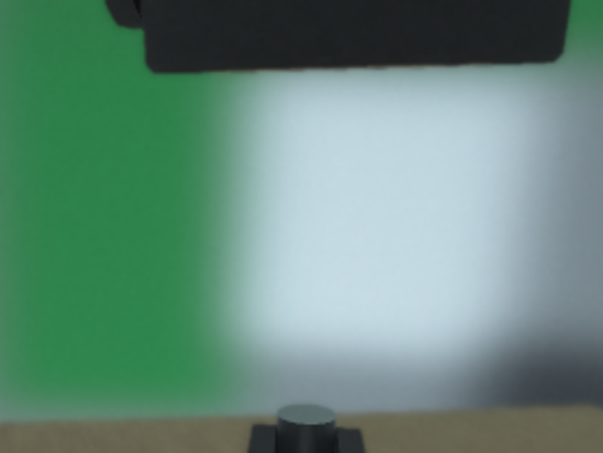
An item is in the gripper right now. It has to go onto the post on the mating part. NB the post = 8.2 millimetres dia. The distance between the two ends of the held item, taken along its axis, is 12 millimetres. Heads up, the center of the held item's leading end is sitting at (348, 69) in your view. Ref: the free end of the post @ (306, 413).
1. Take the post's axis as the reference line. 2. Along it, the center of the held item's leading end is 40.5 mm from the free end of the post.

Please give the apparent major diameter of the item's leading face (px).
416
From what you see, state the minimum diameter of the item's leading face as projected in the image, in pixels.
5
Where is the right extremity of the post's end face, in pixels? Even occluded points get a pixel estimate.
(337, 415)
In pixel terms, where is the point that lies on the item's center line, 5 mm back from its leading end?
(350, 16)
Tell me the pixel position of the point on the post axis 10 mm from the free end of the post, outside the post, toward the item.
(312, 339)
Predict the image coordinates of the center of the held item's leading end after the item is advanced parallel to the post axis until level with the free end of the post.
(321, 412)
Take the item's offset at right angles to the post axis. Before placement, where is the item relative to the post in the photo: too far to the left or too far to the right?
It's too far to the right.
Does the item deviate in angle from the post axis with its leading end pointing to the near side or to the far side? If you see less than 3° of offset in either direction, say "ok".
ok
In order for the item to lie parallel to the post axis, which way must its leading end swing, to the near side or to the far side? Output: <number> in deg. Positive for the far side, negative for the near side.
-2
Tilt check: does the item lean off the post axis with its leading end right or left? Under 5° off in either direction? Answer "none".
none
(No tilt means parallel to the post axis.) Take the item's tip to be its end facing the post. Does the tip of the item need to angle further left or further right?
Further left
